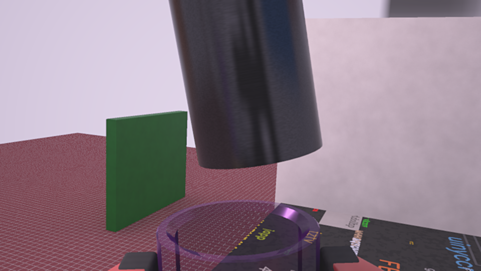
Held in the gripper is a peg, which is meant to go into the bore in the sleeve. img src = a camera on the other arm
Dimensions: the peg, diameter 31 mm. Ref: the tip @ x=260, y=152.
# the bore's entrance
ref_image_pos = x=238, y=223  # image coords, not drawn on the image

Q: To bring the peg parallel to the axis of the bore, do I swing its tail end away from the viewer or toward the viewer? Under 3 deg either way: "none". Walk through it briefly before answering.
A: Tip at x=260, y=152
30 mm back along its center line: x=240, y=30
If it were straight, that would be at x=257, y=28
The difference has a component of 0.1 px away from the viewer
At about 0.52 px/mm, that's 0.1 / 0.52 = 0.2 mm
Its tail end leans asin(0.2 / 30) = 0° that way
=> none

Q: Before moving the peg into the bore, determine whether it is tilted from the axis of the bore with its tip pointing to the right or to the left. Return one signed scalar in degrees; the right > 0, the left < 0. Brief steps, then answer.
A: Tip at x=260, y=152
30 mm back along its center line: x=240, y=30
If it were straight, that would be at x=257, y=28
The difference has a component of 17.8 px to the left
At about 4.18 px/mm, that's 17.8 / 4.18 = 4.3 mm
Its tail end leans asin(4.3 / 30) = 8° that way, so its tip points to the right
=> 8

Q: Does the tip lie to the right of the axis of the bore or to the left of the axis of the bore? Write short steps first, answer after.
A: Tip at x=260, y=152, bore at x=238, y=223
Gap along the axis ≈ 17.3 mm
Pushed straight in, it lands at x=261, y=218
Its miss has a component of 23.1 px to the right
Scale that way ≈ 3.96 px/mm
Offset = 23.1 / 3.96 = 5.8 mm
=> right

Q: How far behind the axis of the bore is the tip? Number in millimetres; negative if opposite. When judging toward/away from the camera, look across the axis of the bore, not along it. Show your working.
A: Tip at x=260, y=152, bore at x=238, y=223
Gap along the axis ≈ 17.3 mm
Pushed straight in, it lands at x=261, y=218
Its miss has a component of 4.6 px away from the viewer
Scale that way ≈ 1.43 px/mm
Offset = 4.6 / 1.43 = 3.2 mm
=> 3.2
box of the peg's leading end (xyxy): [198, 139, 322, 169]
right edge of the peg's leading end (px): x=321, y=142
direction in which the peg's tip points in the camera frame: [0.17, 0.98, 0.13]
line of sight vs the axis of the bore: 69 deg
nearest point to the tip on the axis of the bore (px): x=236, y=155
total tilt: 8 deg
